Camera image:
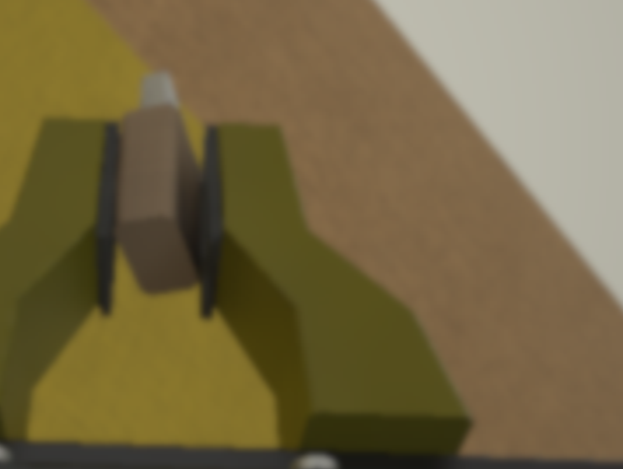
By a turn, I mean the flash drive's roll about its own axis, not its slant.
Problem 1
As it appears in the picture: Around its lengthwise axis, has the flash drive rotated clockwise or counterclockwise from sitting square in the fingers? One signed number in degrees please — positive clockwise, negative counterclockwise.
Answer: -17

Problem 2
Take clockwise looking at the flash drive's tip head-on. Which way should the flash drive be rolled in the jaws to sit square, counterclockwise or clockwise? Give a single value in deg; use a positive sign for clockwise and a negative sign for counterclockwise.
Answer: -17
